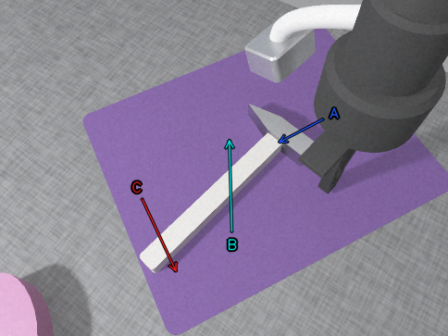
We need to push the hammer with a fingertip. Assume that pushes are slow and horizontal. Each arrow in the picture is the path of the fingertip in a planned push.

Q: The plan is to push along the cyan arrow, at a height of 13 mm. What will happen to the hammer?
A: It slides, and turns clockwise by about 50° (seen from above).
